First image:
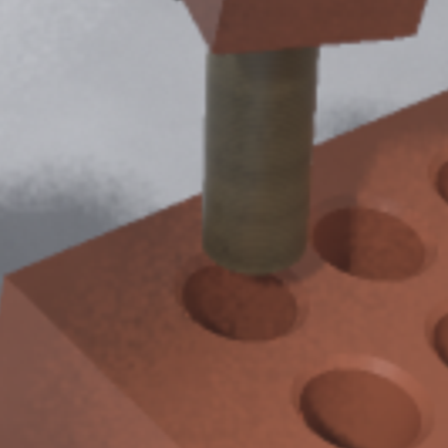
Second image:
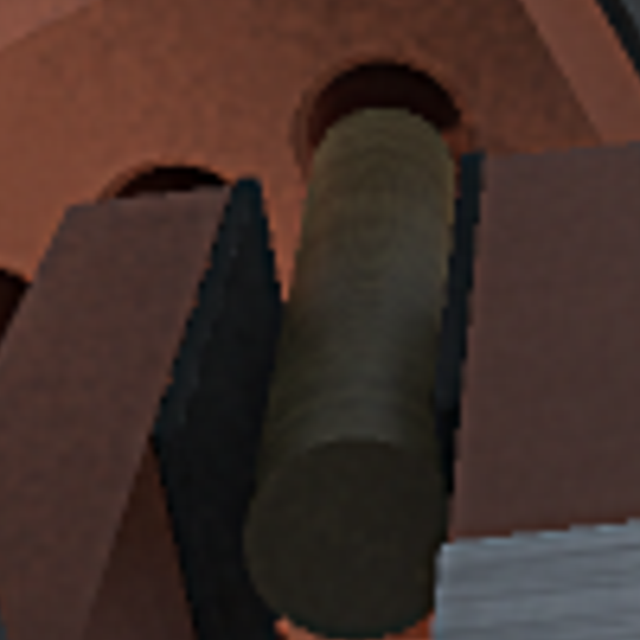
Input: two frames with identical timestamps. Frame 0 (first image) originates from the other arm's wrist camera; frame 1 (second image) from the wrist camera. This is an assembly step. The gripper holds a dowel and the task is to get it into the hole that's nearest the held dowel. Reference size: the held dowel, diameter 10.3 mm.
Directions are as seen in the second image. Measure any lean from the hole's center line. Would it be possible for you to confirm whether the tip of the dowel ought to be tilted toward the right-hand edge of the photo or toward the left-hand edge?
It ought to be tilted toward the right-hand edge.
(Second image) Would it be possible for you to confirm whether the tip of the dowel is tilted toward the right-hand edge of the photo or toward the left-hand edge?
It is tilted toward the left-hand edge.
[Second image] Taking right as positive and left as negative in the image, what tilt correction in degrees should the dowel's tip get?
2°
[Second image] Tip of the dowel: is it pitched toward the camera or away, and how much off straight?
Away, 9°
